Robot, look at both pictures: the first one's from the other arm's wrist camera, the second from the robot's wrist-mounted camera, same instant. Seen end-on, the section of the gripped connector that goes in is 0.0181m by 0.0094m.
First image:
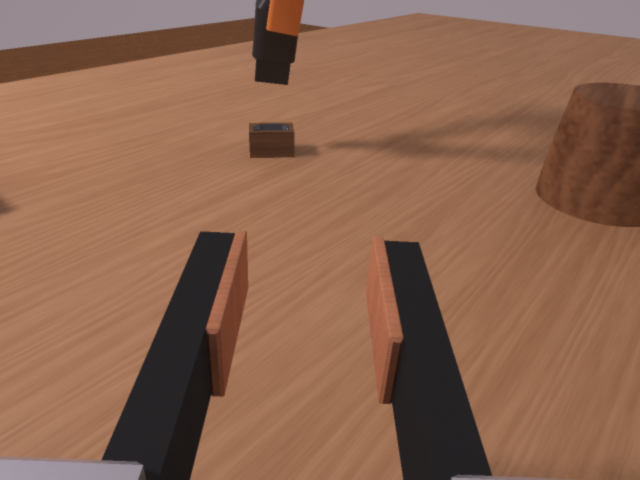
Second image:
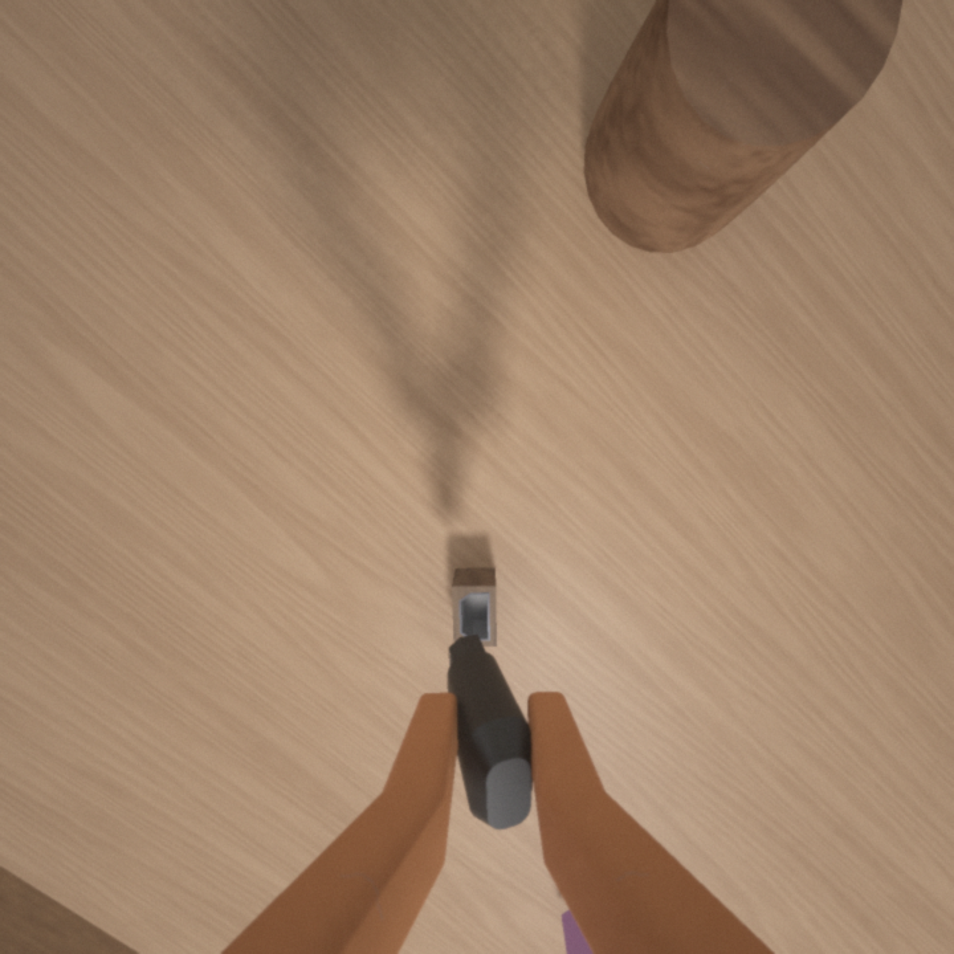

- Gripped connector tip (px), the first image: (271, 79)
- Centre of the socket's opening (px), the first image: (271, 127)
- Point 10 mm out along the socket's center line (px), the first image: (270, 109)
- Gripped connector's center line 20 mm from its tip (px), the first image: (274, 44)
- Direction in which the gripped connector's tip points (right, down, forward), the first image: [-0.16, 0.68, 0.71]
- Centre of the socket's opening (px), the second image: (474, 617)
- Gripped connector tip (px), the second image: (463, 663)
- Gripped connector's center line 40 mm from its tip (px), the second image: (501, 771)
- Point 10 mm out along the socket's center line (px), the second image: (473, 633)
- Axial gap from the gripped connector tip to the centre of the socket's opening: 0.0263 m
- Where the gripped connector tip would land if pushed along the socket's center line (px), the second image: (468, 615)
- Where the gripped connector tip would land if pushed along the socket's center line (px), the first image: (272, 125)

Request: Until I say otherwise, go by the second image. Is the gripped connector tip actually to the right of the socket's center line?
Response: No

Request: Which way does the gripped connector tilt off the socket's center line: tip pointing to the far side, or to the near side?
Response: Far side

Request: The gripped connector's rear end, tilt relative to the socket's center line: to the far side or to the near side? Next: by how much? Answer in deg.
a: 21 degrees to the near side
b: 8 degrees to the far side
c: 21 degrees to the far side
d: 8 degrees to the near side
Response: d

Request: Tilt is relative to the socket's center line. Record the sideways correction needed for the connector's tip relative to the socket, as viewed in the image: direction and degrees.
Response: Right, 15°

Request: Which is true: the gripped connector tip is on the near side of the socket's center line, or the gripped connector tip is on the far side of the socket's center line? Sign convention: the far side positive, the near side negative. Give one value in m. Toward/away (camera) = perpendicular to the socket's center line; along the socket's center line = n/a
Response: -0.0005

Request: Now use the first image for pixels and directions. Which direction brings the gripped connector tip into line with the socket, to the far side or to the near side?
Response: Near side
